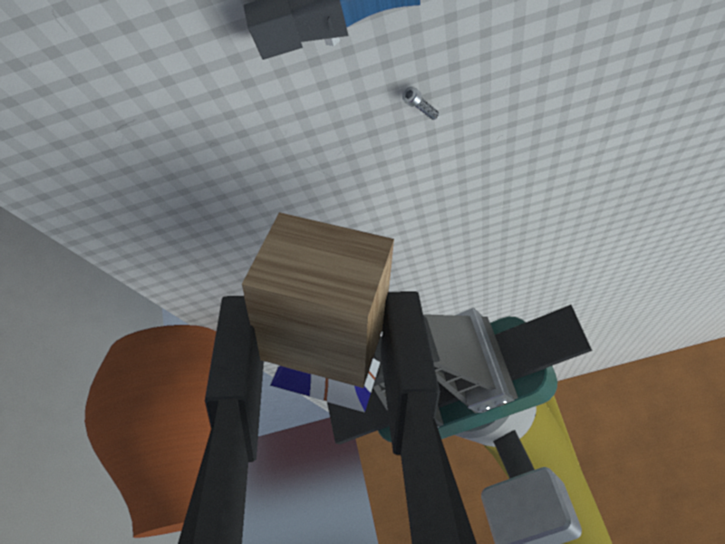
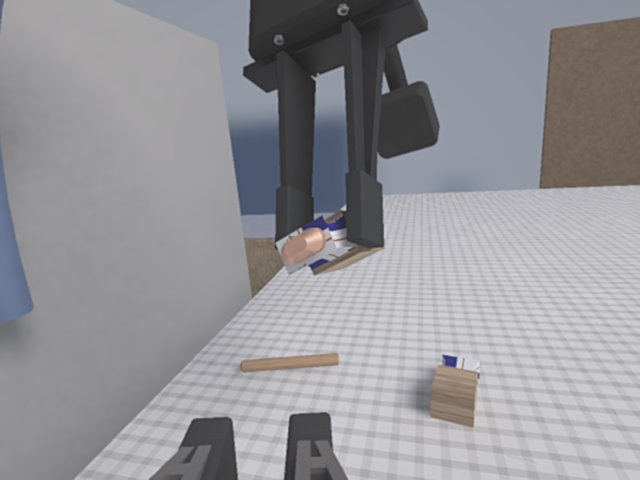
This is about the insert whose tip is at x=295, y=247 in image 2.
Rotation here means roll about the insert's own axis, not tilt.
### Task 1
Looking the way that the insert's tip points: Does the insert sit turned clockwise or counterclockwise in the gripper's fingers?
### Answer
clockwise
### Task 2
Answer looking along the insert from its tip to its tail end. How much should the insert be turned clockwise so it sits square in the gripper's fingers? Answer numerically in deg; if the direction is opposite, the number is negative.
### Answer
19
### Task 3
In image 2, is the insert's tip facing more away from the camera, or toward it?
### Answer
toward
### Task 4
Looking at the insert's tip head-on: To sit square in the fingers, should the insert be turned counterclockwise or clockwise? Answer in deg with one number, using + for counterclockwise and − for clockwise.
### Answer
-19
